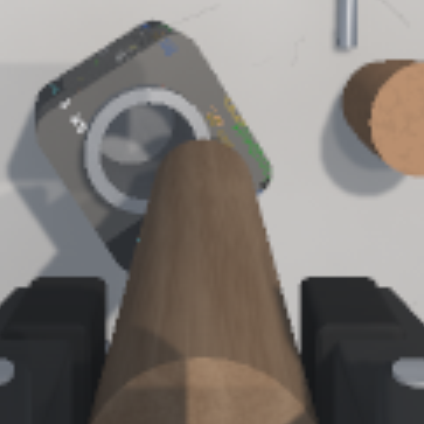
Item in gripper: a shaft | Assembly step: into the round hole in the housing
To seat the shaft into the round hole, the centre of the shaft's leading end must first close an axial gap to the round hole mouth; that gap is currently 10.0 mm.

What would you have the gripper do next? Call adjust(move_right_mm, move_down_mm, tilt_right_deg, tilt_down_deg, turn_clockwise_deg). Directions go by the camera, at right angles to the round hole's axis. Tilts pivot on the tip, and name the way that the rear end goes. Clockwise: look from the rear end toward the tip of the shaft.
adjust(-11.6, -7.2, 11, 3, 0)
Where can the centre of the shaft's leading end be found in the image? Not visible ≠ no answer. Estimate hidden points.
(203, 188)
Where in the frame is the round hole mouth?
(149, 151)
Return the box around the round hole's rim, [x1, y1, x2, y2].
[99, 102, 197, 199]
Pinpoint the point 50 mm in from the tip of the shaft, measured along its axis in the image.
(203, 254)
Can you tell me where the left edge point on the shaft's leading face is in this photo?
(153, 189)
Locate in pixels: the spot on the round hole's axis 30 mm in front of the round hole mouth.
(167, 184)
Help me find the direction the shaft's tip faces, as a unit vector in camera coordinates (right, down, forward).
[0.00, 0.00, 1.00]
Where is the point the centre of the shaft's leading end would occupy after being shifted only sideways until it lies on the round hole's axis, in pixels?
(154, 161)
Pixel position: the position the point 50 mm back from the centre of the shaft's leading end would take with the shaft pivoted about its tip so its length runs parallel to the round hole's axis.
(258, 266)
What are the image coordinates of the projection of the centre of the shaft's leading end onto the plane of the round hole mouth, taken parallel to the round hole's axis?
(195, 177)
